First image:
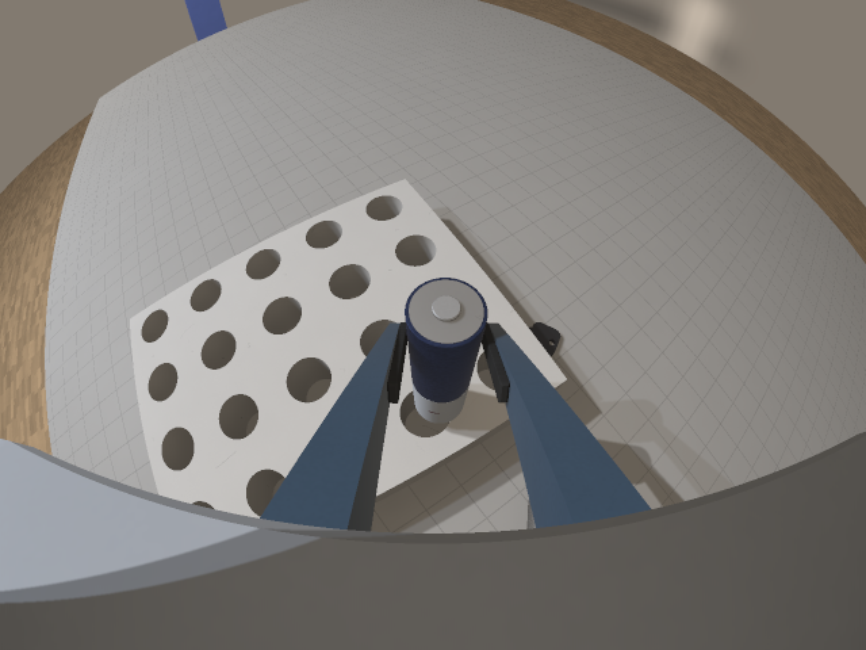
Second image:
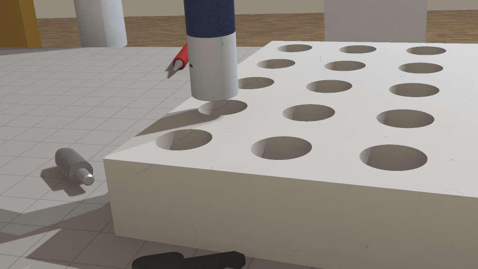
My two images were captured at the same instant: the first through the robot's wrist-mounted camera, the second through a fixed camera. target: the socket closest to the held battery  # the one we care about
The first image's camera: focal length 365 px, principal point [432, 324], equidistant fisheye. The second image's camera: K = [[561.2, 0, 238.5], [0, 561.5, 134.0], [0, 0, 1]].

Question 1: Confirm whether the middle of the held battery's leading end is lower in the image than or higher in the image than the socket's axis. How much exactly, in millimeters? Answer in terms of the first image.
3.2 mm higher
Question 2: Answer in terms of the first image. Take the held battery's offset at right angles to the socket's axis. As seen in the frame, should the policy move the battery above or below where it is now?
Below
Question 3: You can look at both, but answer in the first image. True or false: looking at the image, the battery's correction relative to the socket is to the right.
False
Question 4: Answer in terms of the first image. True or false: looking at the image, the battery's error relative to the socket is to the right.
True
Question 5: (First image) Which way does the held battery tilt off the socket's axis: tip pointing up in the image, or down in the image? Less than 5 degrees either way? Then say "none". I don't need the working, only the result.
none
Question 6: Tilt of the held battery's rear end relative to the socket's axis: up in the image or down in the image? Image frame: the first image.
Up
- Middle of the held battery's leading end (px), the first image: [439, 399]
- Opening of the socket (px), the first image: [425, 412]
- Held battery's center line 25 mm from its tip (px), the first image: [441, 377]
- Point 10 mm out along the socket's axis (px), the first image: [425, 406]
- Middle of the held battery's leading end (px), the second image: [215, 93]
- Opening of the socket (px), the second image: [222, 107]
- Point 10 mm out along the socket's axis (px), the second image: [221, 86]
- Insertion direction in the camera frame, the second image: [0.06, 0.93, 0.36]
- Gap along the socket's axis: 8.5 mm
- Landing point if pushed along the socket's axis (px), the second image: [216, 111]
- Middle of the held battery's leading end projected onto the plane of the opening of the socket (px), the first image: [439, 405]
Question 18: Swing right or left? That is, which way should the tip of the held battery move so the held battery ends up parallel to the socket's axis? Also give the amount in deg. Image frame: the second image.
1 degree right
